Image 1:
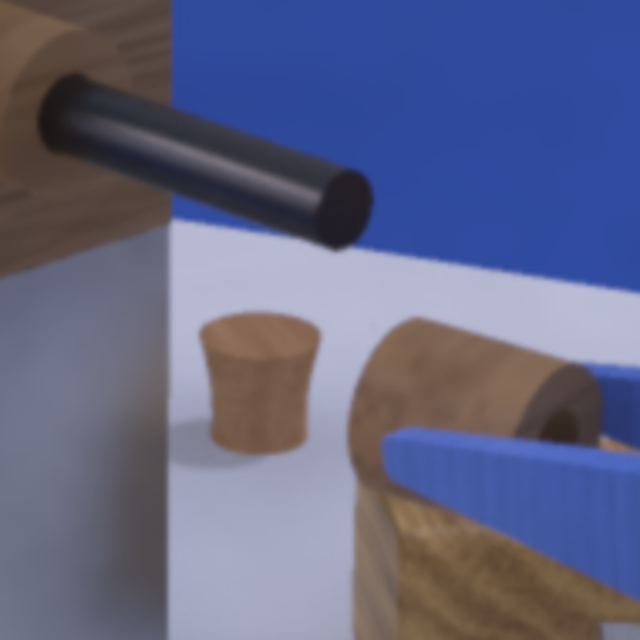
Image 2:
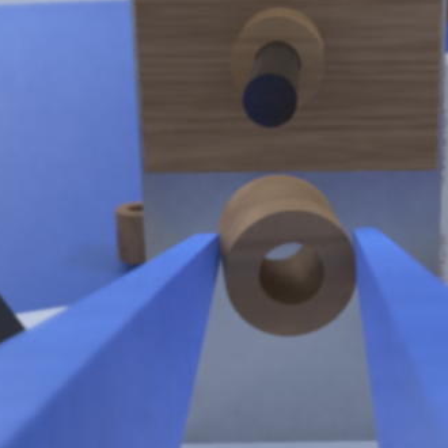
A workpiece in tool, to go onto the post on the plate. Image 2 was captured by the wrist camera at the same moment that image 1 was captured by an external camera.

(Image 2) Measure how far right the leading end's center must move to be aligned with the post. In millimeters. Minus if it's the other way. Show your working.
Leading end at [277, 232], post at [270, 100]
Gap along the axis ≈ 8.0 mm
Pushed straight on, it lands at [278, 218]
Its miss has a component of 6.5 px right
Scale that way ≈ 5.56 px/mm
Offset = 6.5 / 5.56 = 1.2 mm
Answer: -1.2

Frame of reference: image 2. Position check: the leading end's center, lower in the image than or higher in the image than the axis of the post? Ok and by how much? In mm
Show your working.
Leading end at [277, 232], post at [270, 100]
Gap along the axis ≈ 8.0 mm
Pushed straight on, it lands at [278, 218]
Its miss has a component of 118.0 px down in the image
Scale that way ≈ 5.41 px/mm
Offset = 118.0 / 5.41 = 21.8 mm
Answer: lower, 21.8 mm

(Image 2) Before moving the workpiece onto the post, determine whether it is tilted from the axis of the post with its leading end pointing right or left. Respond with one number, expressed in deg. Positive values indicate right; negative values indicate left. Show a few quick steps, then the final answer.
Leading end at [277, 232]
20 mm back along its center line: [290, 271]
If it were straight, that would be at [273, 271]
The difference has a component of 17.1 px right
At about 6.41 px/mm, that's 17.1 / 6.41 = 2.7 mm
Its back end leans asin(2.7 / 20) = 8° that way, so its leading end points left
Answer: -8
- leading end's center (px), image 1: [397, 403]
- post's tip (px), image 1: [344, 210]
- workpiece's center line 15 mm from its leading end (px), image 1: [506, 437]
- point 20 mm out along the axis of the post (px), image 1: [477, 257]
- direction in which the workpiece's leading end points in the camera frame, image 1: [-0.87, -0.26, 0.42]
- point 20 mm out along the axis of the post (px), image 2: [265, 123]
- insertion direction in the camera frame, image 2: [-0.03, -0.29, 0.96]
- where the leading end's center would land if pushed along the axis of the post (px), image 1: [346, 383]
